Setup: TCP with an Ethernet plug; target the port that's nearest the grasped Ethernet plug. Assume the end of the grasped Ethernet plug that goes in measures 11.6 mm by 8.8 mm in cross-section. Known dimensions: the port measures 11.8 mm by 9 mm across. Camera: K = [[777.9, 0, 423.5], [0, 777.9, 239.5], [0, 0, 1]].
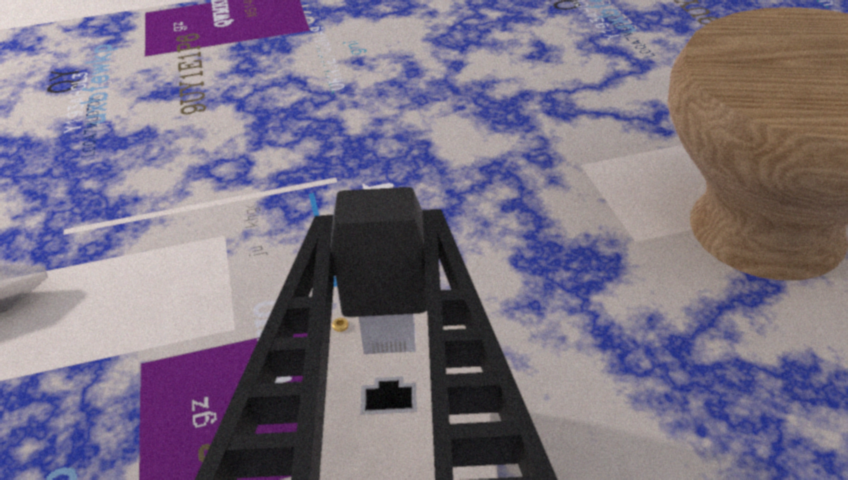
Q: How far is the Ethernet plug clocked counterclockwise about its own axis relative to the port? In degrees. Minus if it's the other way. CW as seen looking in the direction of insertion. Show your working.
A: Across its tip, its midline runs from (364, 343) to (415, 341)
Matched to the port, that would run from (364, 343) to (415, 341)
So it's rolled about 0°
Answer: 0

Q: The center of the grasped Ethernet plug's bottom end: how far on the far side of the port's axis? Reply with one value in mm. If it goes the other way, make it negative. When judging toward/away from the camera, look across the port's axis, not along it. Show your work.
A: Tip at (389, 342), port at (388, 398)
Gap along the axis ≈ 26.7 mm
Pushed straight in, it lands at (397, 412)
Its miss has a component of 15.4 px towards the camera
Scale that way ≈ 3.28 px/mm
Offset = 15.4 / 3.28 = 4.7 mm
Answer: -4.7

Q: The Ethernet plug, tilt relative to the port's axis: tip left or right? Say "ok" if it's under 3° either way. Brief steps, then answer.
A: Tip at (389, 342)
30 mm back along its center line: (379, 243)
If it were straight, that would be at (379, 243)
The difference has a component of 0.0 px right
At about 5.01 px/mm, that's 0.0 / 5.01 = 0.0 mm
Its top leans asin(0.0 / 30) = 0° that way
Answer: ok

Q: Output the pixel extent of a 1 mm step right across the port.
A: 4.0

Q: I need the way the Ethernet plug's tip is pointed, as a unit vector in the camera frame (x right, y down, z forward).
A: [0.04, 0.74, 0.67]

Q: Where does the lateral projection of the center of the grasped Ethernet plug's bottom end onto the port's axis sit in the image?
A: (380, 327)
